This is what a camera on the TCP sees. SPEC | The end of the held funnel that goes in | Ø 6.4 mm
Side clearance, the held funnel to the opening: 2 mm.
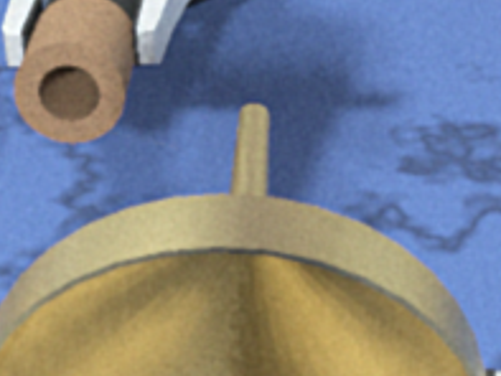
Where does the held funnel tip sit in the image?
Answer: (253, 117)
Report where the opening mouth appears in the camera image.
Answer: (69, 93)
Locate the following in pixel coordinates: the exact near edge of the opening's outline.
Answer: (73, 65)
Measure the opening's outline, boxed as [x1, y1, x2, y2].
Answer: [38, 65, 100, 121]
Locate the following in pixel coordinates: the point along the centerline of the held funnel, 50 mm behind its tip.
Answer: (240, 303)
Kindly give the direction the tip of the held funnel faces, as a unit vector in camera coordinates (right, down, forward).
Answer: [0.00, -0.55, 0.84]
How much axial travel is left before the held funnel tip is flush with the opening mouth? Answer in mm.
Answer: 3.6 mm
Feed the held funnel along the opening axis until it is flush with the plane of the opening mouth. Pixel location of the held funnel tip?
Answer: (254, 108)
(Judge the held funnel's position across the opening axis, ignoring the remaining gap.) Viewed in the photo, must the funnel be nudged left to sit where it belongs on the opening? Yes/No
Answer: Yes
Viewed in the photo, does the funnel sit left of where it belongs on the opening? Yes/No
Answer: No
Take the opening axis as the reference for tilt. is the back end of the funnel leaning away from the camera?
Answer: yes
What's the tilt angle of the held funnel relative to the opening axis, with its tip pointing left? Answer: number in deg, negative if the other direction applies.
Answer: 0
